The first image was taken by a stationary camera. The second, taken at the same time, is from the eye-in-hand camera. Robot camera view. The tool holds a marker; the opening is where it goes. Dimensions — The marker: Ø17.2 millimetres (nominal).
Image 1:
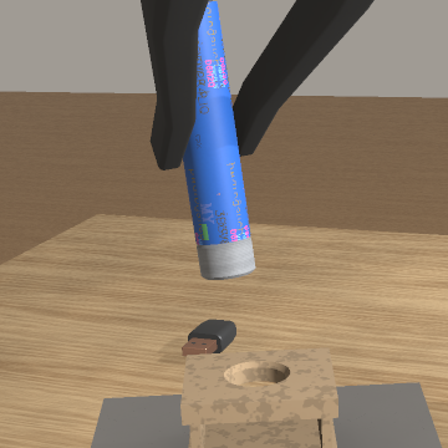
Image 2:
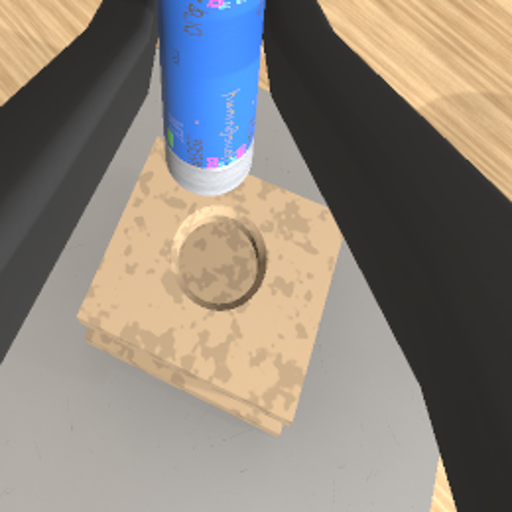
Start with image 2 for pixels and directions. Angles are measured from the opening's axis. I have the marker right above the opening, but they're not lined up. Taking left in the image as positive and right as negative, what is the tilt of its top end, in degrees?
3°

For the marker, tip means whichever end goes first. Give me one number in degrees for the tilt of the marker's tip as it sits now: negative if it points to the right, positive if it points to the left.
-3°

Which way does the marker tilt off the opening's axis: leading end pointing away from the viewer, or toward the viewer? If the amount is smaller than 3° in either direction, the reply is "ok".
Toward

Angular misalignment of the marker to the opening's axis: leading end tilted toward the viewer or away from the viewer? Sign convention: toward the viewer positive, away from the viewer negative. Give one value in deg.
8

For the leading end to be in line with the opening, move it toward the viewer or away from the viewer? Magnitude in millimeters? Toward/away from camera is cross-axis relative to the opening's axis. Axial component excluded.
10.0 mm toward
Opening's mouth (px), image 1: (257, 373)
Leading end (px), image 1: (228, 274)
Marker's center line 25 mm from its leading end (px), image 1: (216, 194)
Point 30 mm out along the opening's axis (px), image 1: (251, 282)
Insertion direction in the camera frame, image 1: [0.06, 0.93, 0.36]
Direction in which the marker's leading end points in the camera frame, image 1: [0.15, 0.96, 0.24]
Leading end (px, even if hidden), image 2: (208, 155)
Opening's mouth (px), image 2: (219, 256)
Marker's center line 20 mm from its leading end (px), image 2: (209, 99)
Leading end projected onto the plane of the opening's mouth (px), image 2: (203, 204)
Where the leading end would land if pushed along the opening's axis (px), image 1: (234, 364)
